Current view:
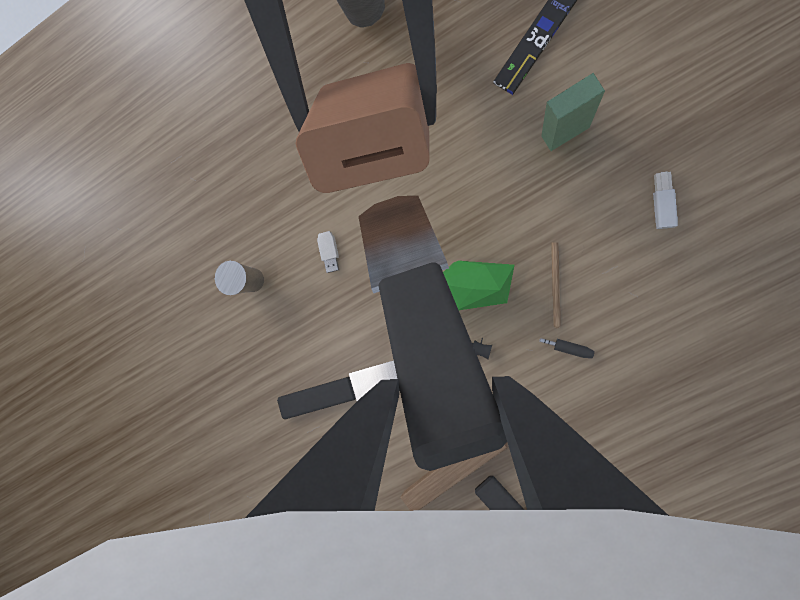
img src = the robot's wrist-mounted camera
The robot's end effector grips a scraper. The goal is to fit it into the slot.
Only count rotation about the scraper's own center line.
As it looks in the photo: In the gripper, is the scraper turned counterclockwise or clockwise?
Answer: counterclockwise

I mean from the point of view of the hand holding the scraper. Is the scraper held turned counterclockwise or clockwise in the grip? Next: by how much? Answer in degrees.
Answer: counterclockwise, 12°

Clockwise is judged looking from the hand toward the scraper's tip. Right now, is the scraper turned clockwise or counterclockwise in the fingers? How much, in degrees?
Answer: counterclockwise, 12°
